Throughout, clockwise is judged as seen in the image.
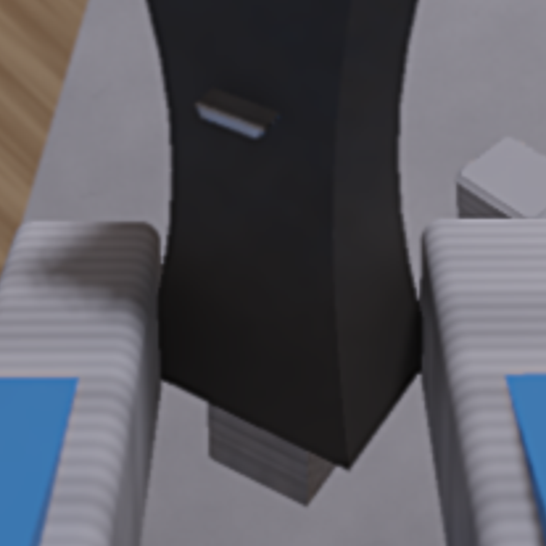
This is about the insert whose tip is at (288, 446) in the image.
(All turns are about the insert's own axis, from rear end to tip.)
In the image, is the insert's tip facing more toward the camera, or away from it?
away
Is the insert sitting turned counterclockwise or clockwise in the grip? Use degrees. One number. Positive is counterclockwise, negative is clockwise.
-32
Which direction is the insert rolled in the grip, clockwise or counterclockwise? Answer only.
clockwise
